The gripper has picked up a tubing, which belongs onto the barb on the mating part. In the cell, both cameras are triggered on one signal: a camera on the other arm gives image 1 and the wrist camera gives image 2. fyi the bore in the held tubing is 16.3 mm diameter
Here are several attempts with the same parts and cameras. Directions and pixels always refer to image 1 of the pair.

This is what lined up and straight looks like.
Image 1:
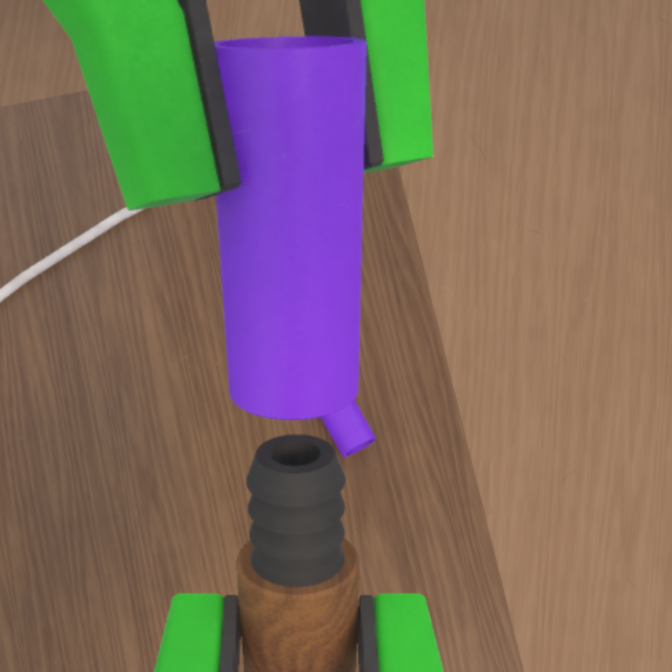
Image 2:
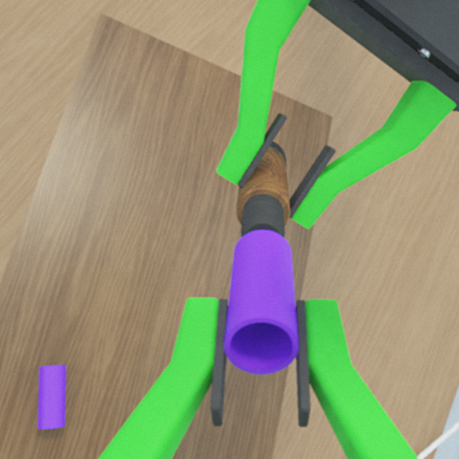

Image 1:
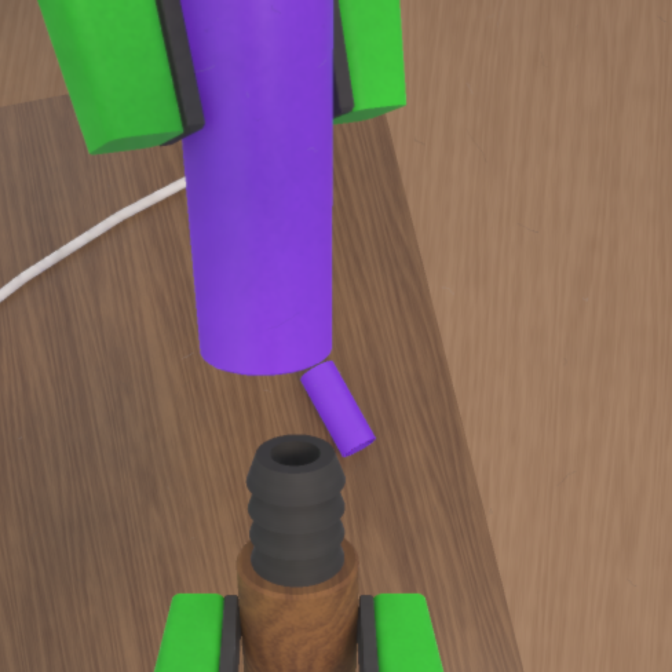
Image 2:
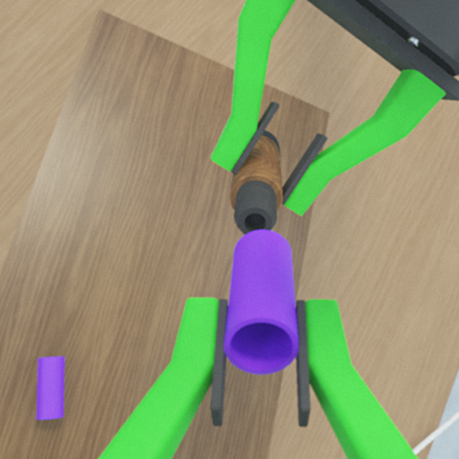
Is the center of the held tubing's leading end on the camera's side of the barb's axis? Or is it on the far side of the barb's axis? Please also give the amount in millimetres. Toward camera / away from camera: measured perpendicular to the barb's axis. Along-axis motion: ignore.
Far side, 1 mm
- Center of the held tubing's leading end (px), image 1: (266, 349)
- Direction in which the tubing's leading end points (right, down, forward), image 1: [0.02, 0.84, 0.54]
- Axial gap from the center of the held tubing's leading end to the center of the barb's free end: 17 mm

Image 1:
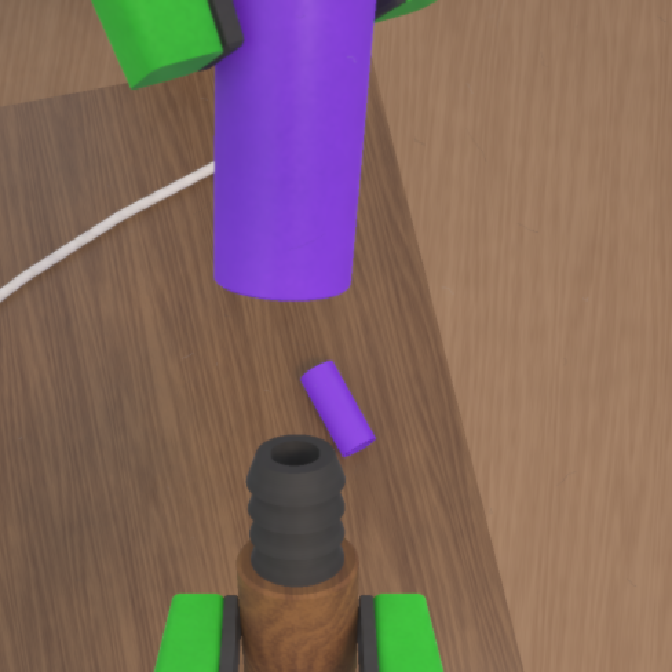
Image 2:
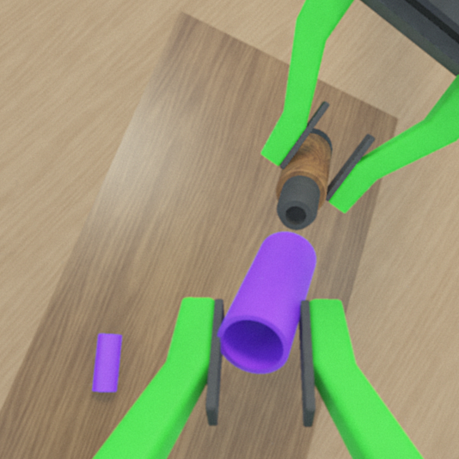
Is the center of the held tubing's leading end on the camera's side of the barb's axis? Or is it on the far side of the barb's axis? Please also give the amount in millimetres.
Far side, 2 mm
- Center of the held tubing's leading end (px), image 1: (282, 280)
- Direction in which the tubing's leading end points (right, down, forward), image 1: [-0.06, 0.86, 0.51]
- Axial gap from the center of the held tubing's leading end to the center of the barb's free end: 27 mm

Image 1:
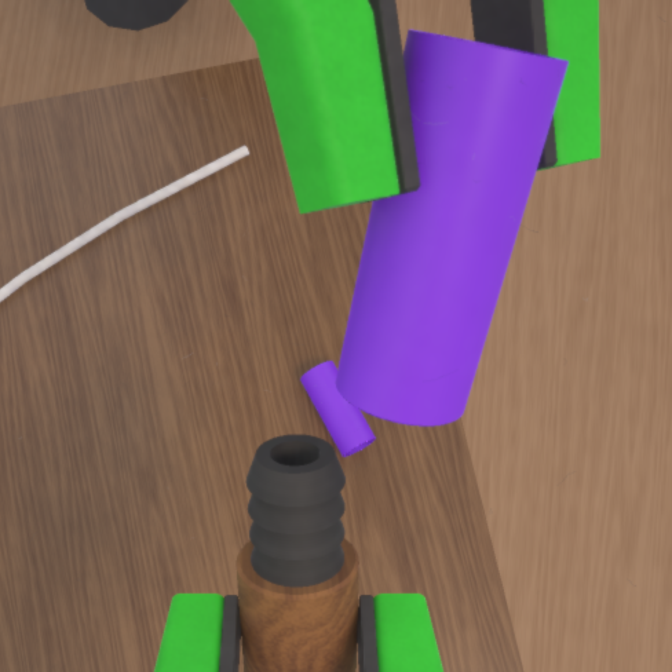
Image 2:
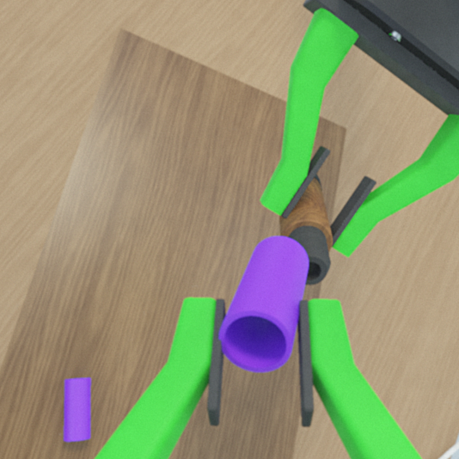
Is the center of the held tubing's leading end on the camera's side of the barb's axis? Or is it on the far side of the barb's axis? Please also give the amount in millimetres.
Camera's side, 2 mm
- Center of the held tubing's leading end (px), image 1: (399, 396)
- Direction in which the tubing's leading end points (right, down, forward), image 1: [-0.17, 0.84, 0.51]
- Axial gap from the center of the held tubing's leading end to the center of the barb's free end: 11 mm

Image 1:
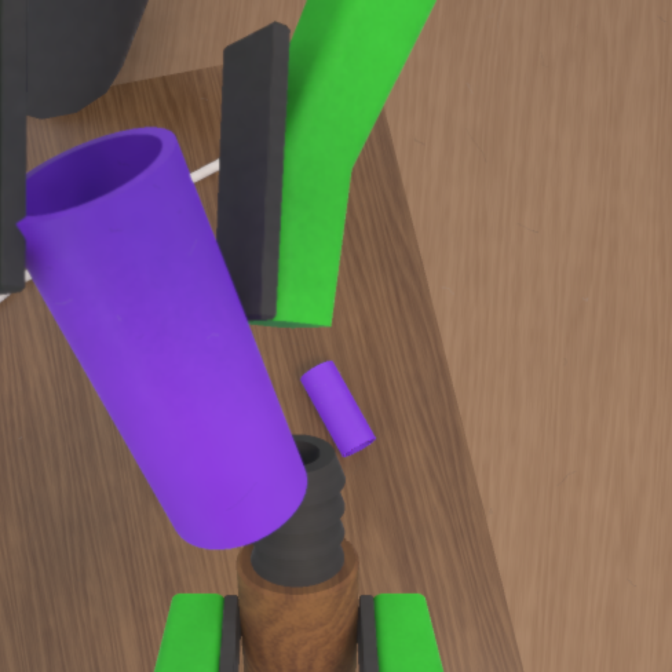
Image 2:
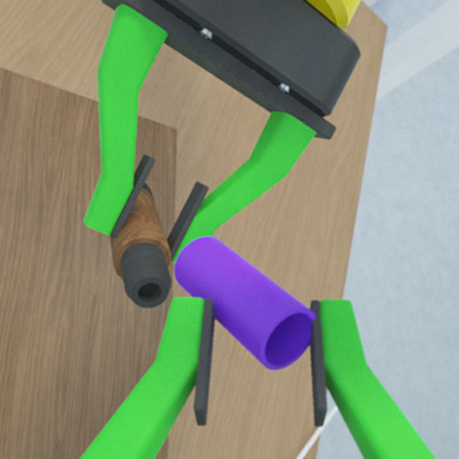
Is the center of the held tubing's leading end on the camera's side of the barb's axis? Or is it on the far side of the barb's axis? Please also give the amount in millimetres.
Camera's side, 18 mm
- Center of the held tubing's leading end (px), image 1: (239, 497)
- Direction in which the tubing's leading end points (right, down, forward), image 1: [0.28, 0.70, 0.66]
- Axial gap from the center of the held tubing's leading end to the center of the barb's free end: 4 mm

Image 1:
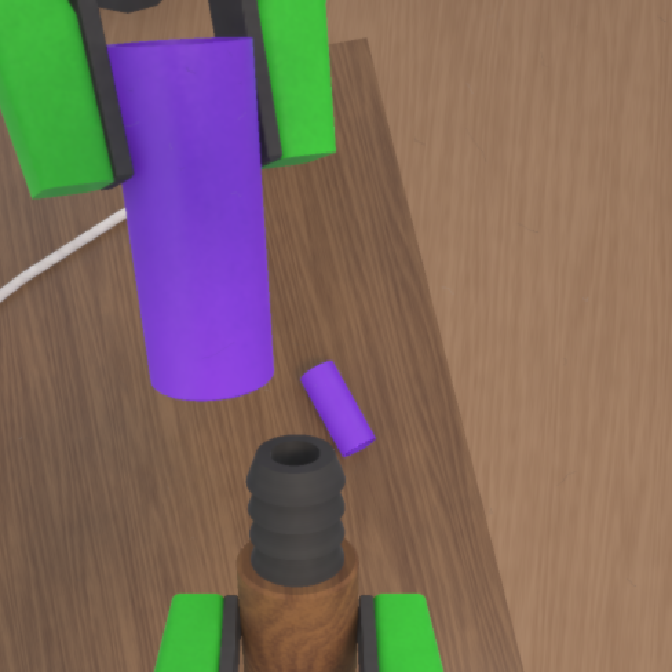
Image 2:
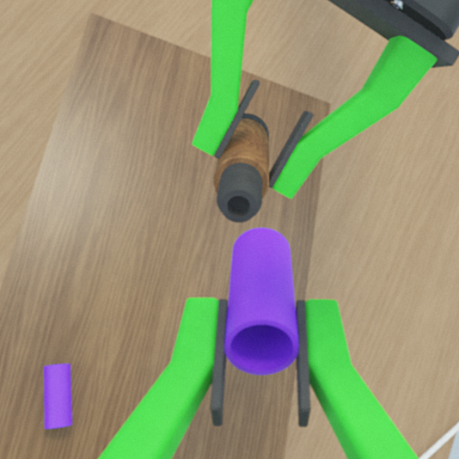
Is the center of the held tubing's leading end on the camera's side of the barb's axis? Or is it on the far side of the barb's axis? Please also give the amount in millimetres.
Far side, 7 mm
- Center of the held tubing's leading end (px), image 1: (212, 376)
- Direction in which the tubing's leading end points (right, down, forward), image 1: [0.04, 0.85, 0.52]
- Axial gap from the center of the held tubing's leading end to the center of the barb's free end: 10 mm
